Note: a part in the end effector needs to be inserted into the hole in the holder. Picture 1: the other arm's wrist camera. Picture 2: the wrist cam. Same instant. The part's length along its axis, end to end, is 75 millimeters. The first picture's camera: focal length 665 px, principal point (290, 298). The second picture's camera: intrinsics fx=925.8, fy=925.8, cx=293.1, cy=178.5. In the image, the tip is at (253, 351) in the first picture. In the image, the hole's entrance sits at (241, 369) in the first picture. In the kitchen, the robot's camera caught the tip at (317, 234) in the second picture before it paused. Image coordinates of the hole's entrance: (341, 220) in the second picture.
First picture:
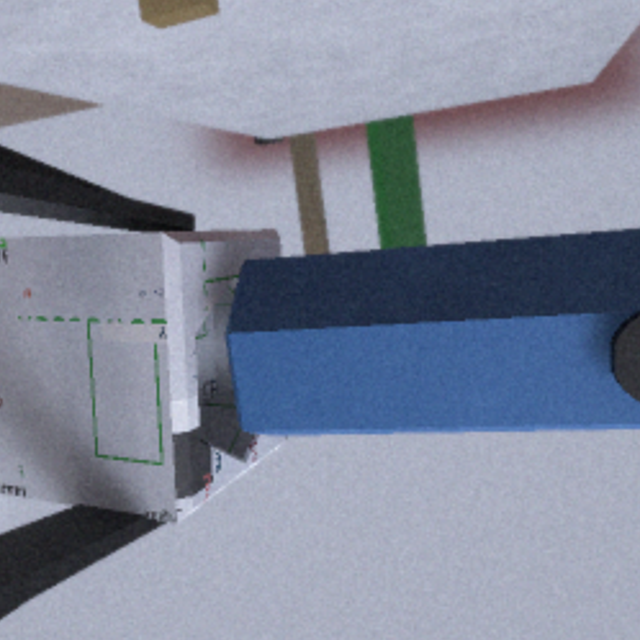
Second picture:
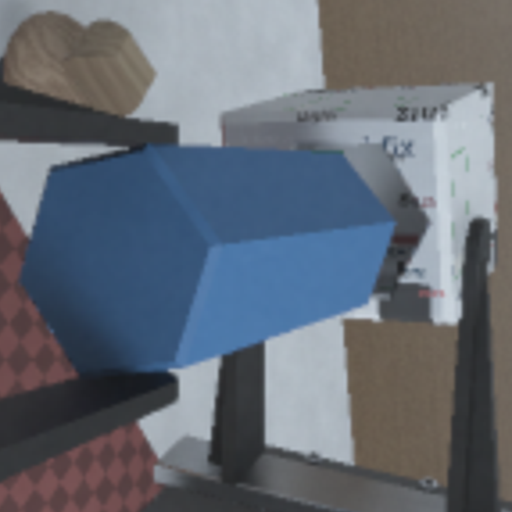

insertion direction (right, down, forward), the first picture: [-0.92, -0.01, 0.40]

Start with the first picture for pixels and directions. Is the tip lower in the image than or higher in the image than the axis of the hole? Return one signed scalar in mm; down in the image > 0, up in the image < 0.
-3.9

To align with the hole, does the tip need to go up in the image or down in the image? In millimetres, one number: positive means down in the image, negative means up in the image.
+3.9

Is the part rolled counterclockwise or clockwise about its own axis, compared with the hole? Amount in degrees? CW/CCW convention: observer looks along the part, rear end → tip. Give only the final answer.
counterclockwise, 10 deg
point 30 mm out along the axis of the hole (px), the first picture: (378, 377)
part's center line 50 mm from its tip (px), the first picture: (506, 339)

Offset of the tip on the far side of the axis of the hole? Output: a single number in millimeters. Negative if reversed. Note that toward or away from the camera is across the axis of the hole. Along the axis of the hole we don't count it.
-3.3

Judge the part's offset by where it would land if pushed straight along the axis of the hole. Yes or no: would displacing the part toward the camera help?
No

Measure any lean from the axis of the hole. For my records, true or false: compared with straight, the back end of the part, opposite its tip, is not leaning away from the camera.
False

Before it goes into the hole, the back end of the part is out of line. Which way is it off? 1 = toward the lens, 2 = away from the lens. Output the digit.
2
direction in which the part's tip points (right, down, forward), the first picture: [-0.97, 0.06, 0.23]
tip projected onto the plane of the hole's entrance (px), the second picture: (323, 230)

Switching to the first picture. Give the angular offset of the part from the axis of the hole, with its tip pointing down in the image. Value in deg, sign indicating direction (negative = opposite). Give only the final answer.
+5

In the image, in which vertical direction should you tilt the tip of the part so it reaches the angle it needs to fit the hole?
Up
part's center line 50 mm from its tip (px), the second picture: (197, 251)
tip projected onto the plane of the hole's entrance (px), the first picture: (235, 350)

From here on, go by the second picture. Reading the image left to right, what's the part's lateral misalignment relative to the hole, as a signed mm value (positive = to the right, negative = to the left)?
-4.3 mm
